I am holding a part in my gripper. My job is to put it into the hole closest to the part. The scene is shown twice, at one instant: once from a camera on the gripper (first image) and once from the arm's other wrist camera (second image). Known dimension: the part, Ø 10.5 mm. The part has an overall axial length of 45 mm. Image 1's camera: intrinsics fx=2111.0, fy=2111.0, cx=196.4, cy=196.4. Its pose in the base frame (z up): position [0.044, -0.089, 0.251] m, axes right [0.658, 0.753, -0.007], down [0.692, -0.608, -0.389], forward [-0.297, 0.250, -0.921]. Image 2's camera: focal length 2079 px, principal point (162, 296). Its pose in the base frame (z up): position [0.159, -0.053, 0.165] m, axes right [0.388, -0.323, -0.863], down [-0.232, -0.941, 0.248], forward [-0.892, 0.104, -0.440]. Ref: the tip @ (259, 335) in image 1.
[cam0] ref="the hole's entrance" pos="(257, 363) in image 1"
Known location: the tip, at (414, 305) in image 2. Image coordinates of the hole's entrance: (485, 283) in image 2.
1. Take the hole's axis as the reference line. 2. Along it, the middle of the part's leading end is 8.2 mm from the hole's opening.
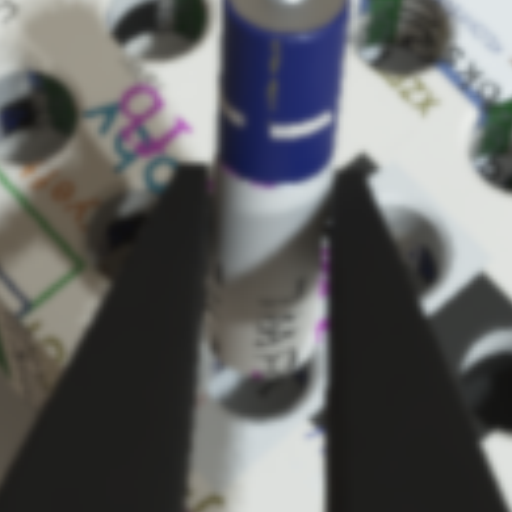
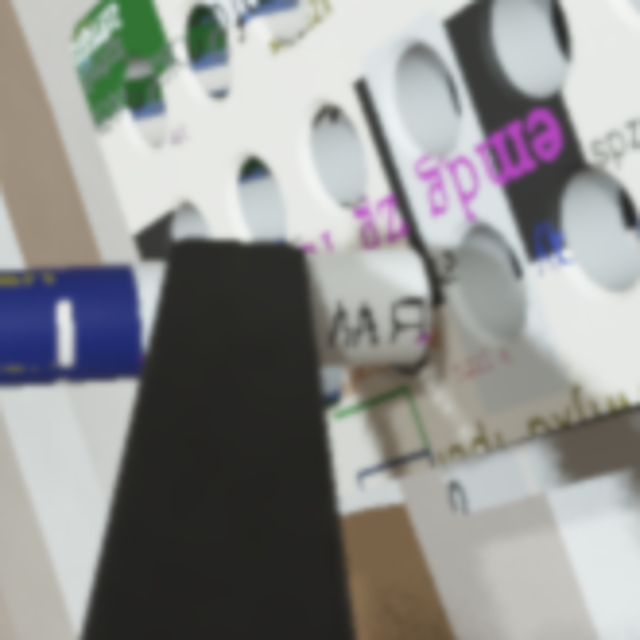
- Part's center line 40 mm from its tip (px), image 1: (284, 28)
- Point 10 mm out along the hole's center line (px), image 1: (259, 330)
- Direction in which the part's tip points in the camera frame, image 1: [-0.03, 0.67, 0.74]
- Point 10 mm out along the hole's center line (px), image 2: (398, 310)
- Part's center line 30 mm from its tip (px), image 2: (93, 323)
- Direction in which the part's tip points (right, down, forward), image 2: [0.98, -0.05, 0.18]
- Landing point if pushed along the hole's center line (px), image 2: (485, 283)
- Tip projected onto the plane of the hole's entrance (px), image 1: (257, 362)

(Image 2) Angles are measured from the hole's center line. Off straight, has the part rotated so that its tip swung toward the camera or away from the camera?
Toward the camera

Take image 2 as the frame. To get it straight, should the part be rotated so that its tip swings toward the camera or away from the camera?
Away from the camera

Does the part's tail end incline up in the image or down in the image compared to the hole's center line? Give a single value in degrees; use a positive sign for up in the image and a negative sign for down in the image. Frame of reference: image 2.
13

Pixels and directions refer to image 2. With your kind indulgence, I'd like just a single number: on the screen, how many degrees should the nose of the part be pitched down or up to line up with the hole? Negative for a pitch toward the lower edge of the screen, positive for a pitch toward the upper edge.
+13°

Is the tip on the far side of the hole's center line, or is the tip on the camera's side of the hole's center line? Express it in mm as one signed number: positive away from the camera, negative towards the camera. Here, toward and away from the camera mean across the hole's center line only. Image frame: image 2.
0
